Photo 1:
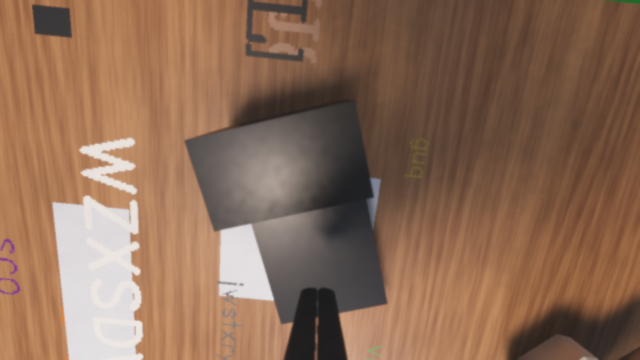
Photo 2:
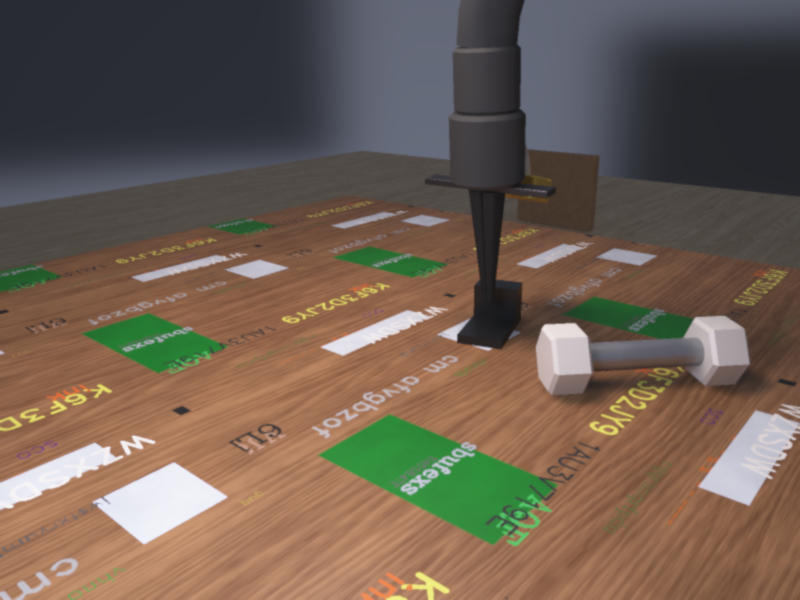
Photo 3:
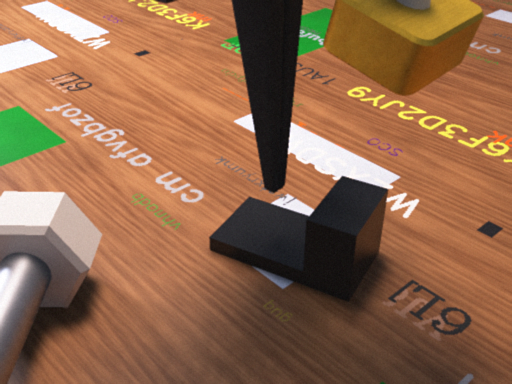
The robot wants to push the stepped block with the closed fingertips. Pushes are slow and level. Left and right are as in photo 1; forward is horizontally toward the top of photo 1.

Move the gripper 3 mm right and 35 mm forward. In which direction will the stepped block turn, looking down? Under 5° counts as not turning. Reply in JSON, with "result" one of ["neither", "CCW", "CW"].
{"result": "CCW"}
